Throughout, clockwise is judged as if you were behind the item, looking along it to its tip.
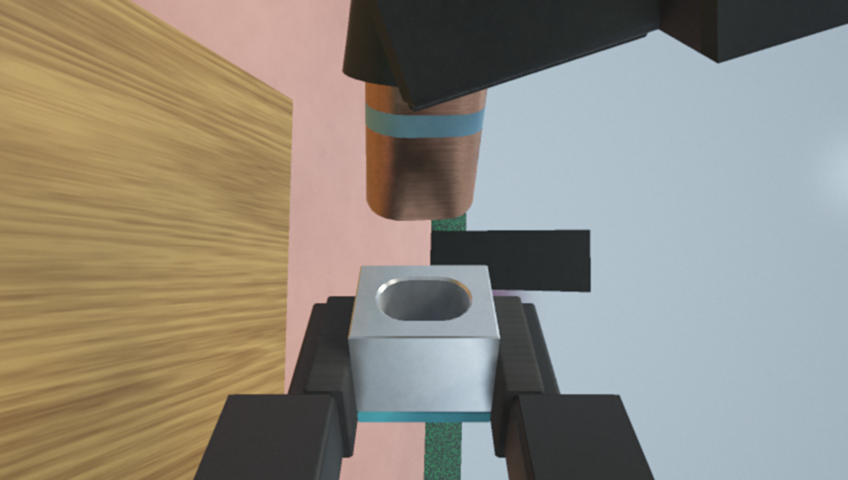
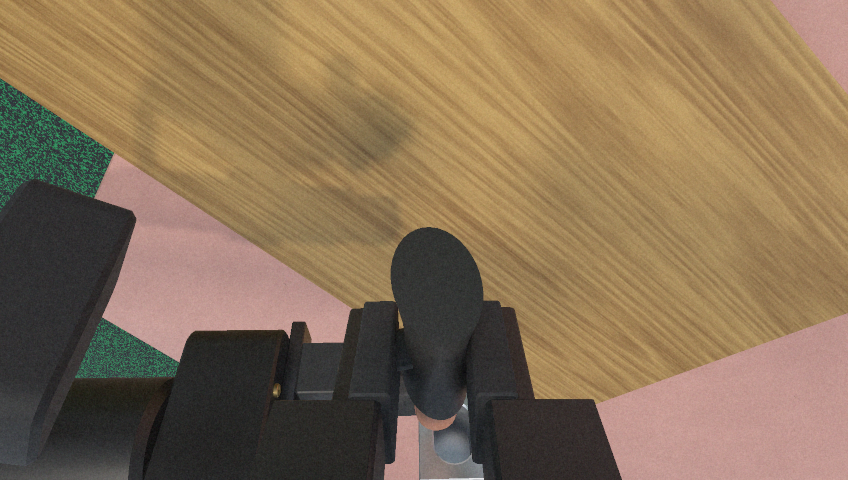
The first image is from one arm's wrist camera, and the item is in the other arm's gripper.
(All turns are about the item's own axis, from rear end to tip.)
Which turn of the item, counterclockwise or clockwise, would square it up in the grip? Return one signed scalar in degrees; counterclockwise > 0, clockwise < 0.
-12
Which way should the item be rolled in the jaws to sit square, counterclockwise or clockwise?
Clockwise
